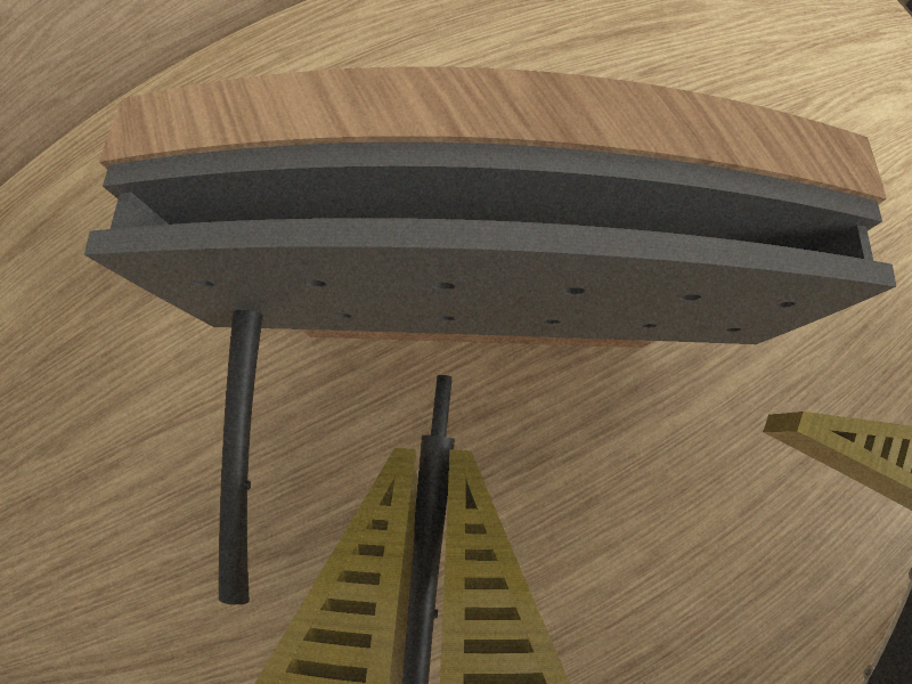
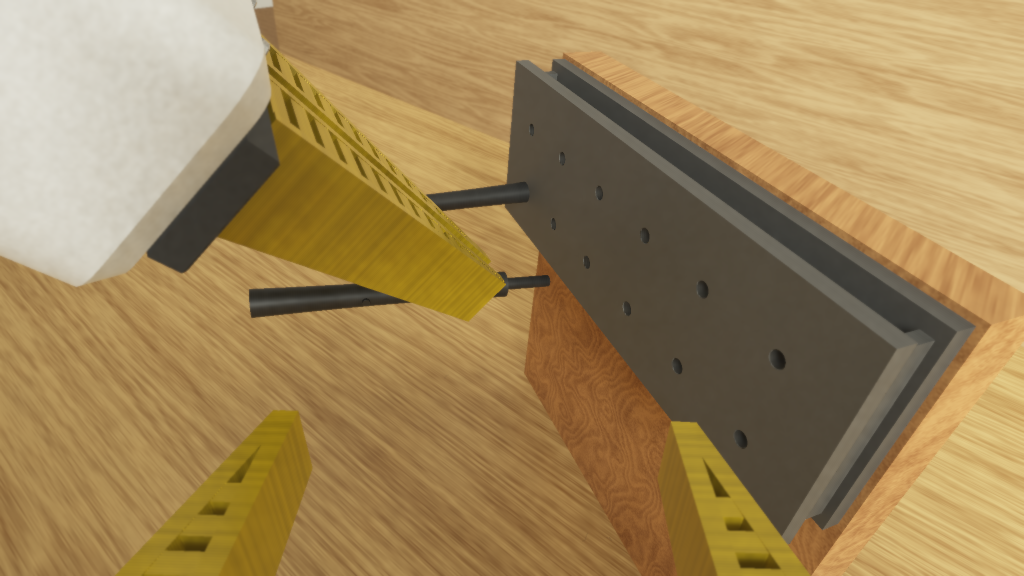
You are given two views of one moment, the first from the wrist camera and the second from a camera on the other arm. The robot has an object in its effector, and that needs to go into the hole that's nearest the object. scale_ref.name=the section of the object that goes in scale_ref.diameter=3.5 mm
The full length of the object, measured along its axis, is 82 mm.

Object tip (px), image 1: x=444, y=376
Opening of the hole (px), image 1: x=446, y=318
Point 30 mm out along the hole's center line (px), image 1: x=441, y=454
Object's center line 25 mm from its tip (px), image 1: x=433, y=486
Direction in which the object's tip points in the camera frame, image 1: [0.10, -0.96, 0.27]
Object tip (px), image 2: x=548, y=280
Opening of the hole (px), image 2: x=586, y=262
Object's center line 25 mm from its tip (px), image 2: x=467, y=286
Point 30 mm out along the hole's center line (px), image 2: x=494, y=278
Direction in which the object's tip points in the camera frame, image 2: [0.94, -0.07, 0.33]
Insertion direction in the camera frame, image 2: [0.92, -0.17, 0.35]
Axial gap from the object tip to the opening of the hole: 12.4 mm
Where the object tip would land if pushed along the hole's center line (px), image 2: x=584, y=274
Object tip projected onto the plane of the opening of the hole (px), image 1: x=446, y=323

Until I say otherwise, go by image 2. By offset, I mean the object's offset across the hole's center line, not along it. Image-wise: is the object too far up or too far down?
Too far down

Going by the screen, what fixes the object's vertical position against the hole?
Bring it higher

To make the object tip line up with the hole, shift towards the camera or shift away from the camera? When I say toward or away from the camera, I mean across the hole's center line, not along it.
Towards

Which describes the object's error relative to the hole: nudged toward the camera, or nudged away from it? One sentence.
It's nudged away from the camera.

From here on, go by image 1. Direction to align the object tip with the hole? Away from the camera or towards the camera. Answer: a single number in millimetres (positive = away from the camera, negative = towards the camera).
-4.4
